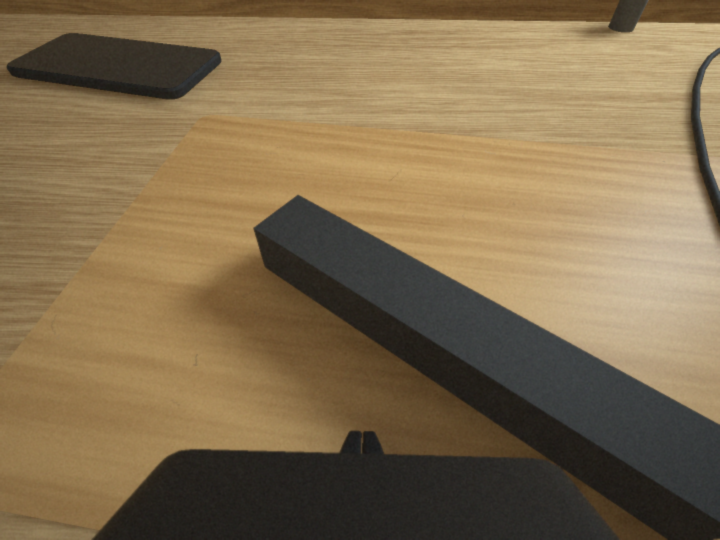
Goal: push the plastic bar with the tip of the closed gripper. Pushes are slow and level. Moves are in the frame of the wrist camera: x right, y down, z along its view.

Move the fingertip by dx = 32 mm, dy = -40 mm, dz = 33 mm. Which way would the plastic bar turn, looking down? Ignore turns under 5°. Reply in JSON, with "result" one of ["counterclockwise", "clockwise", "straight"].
{"result": "clockwise"}

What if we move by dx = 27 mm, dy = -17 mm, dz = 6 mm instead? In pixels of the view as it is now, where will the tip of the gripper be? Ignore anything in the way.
[439, 385]
